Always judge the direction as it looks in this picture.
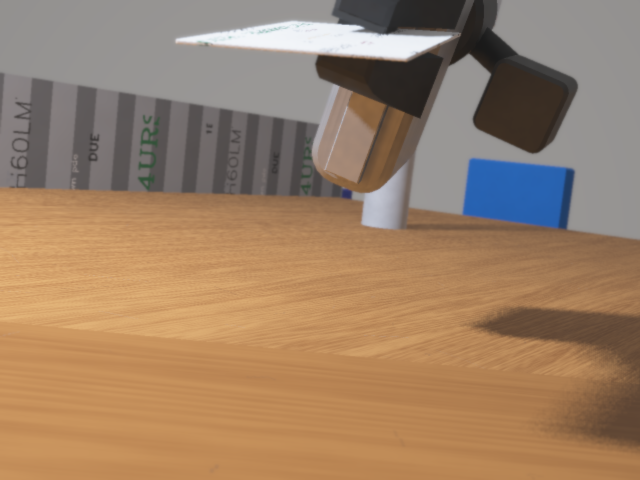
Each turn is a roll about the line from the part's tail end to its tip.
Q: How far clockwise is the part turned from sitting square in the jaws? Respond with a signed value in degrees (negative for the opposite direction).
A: -16
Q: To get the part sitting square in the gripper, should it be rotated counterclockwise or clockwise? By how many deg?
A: 16 deg clockwise
